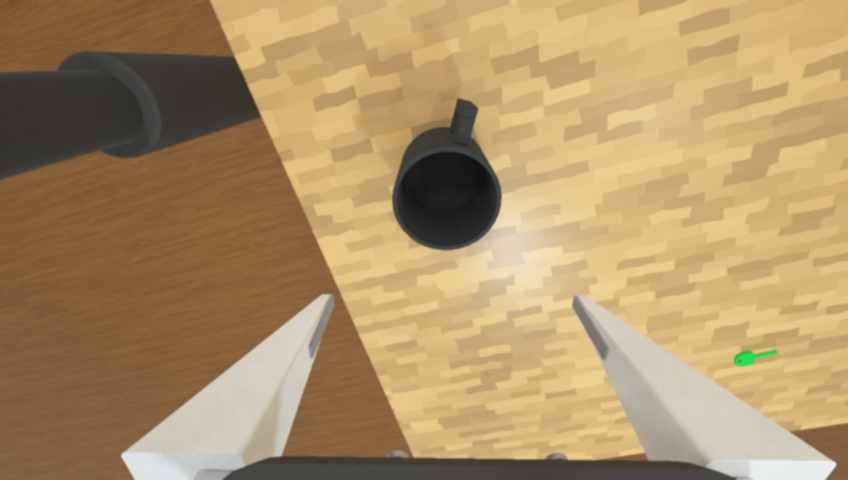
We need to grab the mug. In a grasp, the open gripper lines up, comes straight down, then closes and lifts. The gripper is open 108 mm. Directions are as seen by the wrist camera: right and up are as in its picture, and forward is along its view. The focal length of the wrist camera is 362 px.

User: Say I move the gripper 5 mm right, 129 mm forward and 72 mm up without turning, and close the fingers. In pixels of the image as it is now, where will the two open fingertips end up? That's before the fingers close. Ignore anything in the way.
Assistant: (379, 184) and (513, 184)

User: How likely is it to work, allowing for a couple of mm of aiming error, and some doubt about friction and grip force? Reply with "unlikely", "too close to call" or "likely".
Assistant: likely
